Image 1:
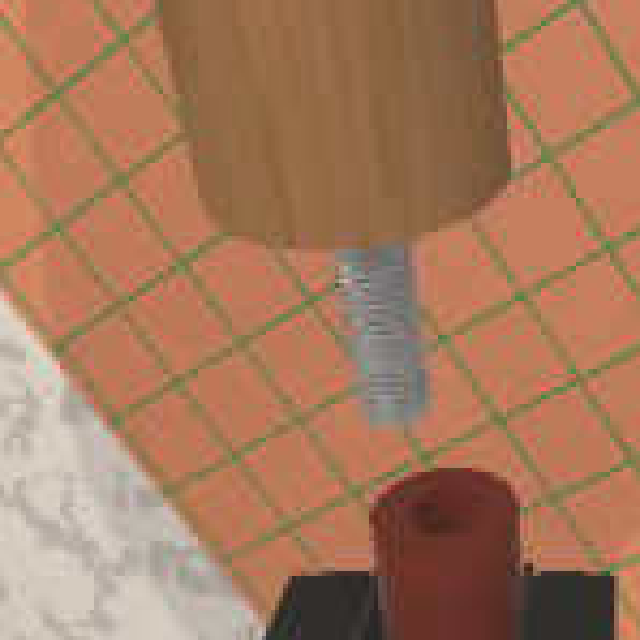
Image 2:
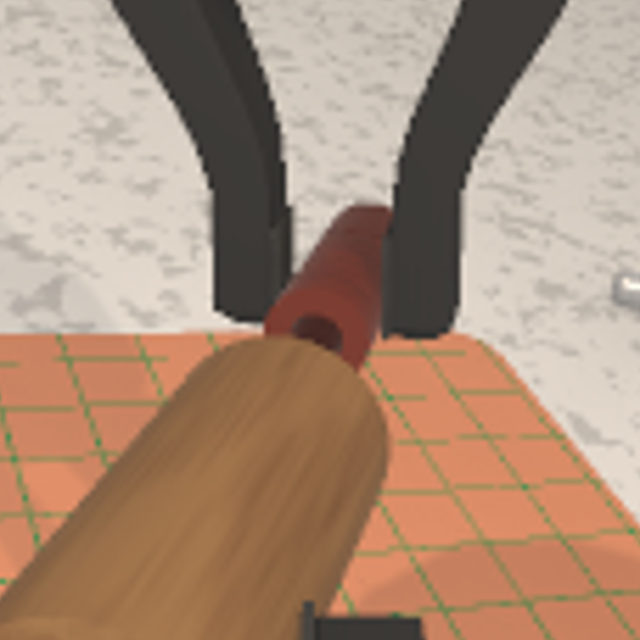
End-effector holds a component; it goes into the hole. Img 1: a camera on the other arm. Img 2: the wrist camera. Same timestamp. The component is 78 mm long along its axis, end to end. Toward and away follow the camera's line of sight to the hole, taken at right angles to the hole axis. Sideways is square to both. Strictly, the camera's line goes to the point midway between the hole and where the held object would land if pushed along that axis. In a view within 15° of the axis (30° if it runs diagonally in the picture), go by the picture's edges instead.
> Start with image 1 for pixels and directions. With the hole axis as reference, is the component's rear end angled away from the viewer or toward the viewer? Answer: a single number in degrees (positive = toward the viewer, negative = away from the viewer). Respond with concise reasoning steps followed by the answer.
If it were straight, the component would be seen about 59° from end-on
It's seen about 54° from end-on
Its rear end leans 59 - 54 = 5° toward the viewer, so its tip points away from the viewer
So: +5
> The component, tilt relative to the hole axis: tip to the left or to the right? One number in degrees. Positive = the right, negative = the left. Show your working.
Tip at (397, 407)
30 mm back along its center line: (341, 64)
If it were straight, that would be at (359, 52)
The difference has a component of 17.9 px to the left
At about 14.47 px/mm, that's 17.9 / 14.47 = 1.2 mm
Its rear end leans asin(1.2 / 30) = 2° that way, so its tip points to the right
So: +2
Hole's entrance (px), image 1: (445, 510)
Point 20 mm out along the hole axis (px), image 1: (427, 310)
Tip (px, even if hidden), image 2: (321, 374)
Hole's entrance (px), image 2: (315, 339)
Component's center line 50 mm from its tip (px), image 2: (198, 571)
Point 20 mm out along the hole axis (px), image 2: (274, 410)
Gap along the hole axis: 11.1 mm
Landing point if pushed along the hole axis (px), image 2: (341, 337)
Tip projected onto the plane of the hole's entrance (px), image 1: (408, 514)
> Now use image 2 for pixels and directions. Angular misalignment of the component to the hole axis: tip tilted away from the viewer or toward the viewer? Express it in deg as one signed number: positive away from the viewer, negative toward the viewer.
+5
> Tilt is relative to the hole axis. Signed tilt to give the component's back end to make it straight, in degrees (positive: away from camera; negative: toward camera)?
+5°
